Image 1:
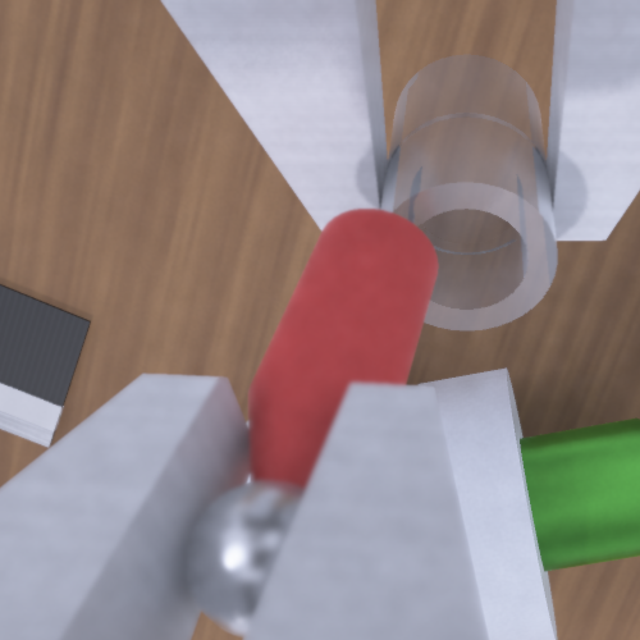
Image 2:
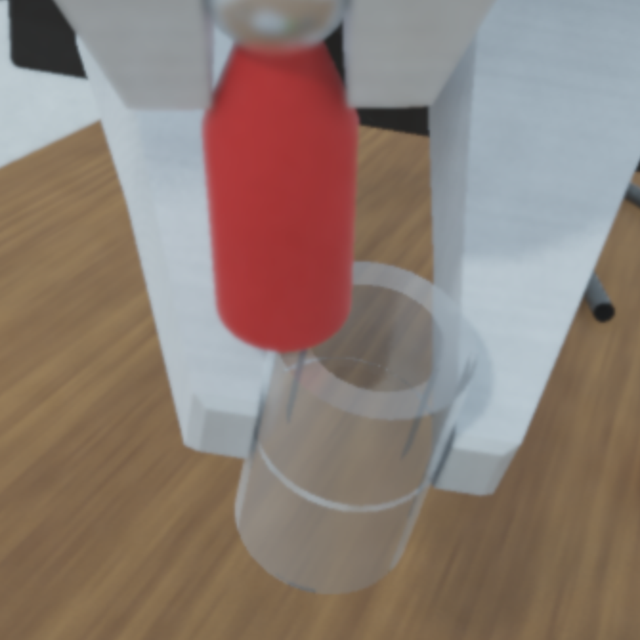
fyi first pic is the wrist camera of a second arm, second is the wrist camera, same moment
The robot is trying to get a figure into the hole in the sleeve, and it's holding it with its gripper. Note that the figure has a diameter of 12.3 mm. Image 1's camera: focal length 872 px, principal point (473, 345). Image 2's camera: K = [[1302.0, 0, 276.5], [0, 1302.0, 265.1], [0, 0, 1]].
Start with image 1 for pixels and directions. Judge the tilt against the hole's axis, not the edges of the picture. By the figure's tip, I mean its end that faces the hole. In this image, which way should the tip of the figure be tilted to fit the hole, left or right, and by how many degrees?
Left, 8.5 degrees
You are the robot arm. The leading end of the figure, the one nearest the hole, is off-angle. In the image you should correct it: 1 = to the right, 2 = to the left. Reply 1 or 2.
2
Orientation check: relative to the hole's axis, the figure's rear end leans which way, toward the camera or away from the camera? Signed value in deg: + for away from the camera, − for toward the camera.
+3.4
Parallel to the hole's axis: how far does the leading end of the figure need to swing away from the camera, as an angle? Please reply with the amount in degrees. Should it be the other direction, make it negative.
+3.4
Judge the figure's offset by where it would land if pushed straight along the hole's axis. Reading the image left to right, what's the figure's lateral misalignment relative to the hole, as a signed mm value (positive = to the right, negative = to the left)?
-9 mm
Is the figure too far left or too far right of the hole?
left
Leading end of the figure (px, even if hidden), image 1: (379, 256)
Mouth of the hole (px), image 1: (466, 261)
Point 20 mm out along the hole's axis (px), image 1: (464, 400)
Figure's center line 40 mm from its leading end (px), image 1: (243, 618)
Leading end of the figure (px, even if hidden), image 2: (283, 302)
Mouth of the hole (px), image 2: (375, 336)
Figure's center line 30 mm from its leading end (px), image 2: (278, 34)
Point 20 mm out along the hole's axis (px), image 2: (424, 172)
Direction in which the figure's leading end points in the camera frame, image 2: [0.02, 0.67, 0.74]
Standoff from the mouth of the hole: 1 mm
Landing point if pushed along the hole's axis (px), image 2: (281, 309)
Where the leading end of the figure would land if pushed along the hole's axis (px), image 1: (379, 250)
